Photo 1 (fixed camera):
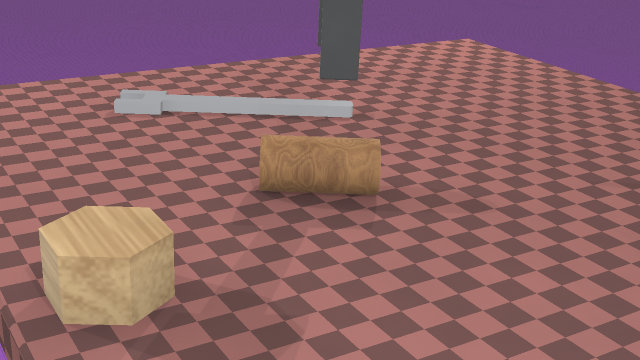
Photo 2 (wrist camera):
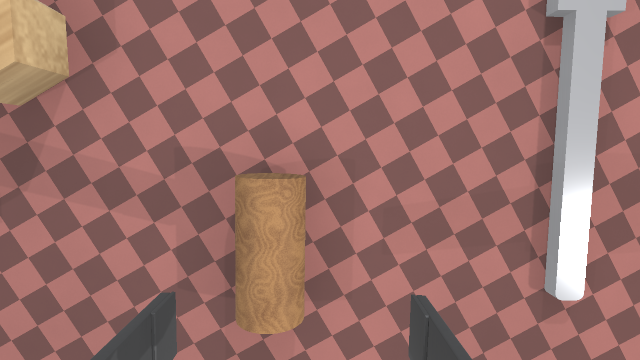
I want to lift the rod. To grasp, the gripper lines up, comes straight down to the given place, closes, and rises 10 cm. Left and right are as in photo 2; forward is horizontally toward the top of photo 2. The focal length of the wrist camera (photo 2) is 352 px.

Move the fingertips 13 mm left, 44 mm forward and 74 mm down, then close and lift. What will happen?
It's held firmly, and lifts cleanly.
